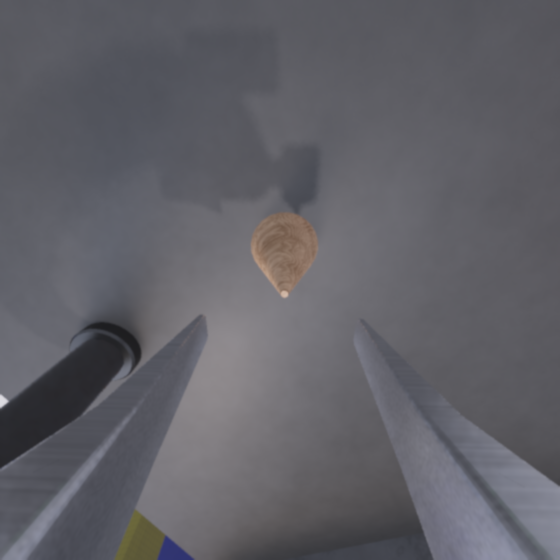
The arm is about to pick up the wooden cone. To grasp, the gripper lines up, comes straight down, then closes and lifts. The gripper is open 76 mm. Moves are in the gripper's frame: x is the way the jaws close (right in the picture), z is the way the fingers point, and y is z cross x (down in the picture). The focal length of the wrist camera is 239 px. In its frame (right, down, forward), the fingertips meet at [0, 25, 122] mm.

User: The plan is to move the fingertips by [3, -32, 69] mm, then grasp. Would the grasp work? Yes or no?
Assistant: No

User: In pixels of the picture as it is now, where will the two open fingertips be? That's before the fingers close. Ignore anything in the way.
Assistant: [234, 236] and [338, 239]
